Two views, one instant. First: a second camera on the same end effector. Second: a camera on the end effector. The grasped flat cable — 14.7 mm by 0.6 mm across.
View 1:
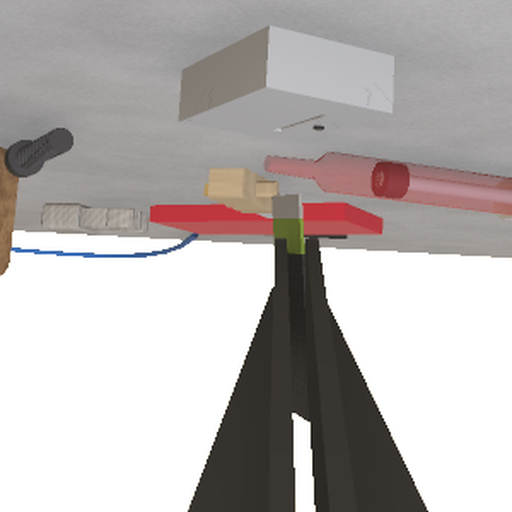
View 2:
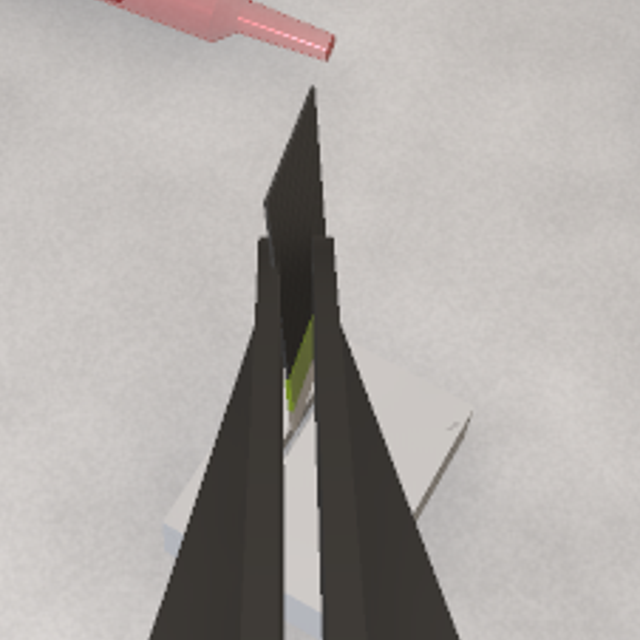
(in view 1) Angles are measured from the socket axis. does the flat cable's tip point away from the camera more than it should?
no
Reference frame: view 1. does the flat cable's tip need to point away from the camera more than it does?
yes
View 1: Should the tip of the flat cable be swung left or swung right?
It should be swung right.
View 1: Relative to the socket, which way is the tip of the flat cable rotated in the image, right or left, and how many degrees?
Left, 6 degrees
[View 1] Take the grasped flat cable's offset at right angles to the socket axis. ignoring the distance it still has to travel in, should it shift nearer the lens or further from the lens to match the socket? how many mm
nearer the lens, 1.8 mm
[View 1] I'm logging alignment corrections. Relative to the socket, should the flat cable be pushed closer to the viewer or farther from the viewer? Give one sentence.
It should be pushed closer to the viewer.
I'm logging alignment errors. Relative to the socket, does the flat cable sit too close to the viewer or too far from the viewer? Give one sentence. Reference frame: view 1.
It sits too far from the viewer.
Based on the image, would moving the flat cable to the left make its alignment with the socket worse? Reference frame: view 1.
Yes
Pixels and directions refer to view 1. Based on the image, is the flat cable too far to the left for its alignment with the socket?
Yes
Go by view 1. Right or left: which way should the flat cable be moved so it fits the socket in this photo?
right
